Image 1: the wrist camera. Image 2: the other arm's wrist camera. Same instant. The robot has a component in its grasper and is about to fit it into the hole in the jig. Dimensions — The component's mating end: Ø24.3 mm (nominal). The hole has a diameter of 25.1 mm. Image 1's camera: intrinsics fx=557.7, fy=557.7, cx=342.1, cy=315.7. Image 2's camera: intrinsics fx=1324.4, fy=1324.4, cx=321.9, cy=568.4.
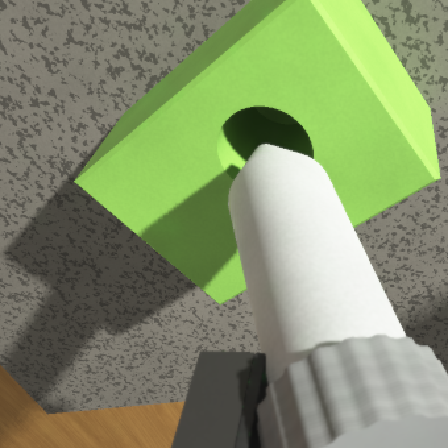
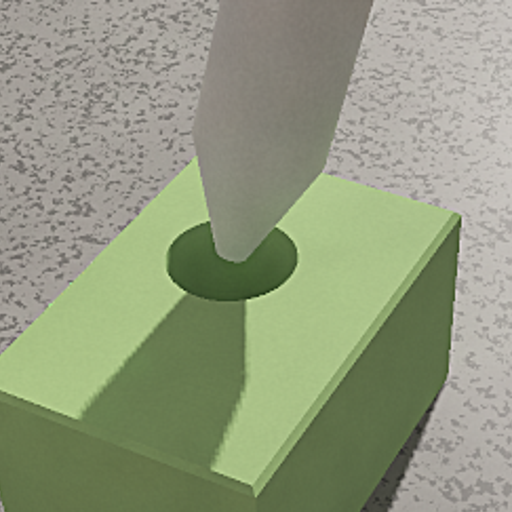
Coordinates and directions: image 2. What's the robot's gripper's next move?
Swing the component's tail end 17° left and 7° toward the camera, pivoting on its leading end. Then push it straight in.
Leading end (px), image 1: (265, 154)
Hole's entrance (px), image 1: (265, 153)
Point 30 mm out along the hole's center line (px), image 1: (246, 220)
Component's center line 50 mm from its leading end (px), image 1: (308, 276)
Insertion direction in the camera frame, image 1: [0.05, -0.70, 0.71]
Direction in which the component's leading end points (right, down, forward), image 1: [-0.26, -0.68, 0.69]
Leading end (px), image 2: (231, 253)
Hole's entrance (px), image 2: (231, 258)
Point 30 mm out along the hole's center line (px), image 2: (220, 115)
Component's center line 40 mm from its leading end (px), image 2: (284, 47)
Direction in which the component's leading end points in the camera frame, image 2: [-0.27, 0.71, 0.66]
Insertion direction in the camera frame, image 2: [0.01, 0.63, 0.78]
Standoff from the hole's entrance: 1.1 mm
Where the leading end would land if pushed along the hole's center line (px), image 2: (232, 257)
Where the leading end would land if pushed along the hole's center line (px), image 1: (266, 152)
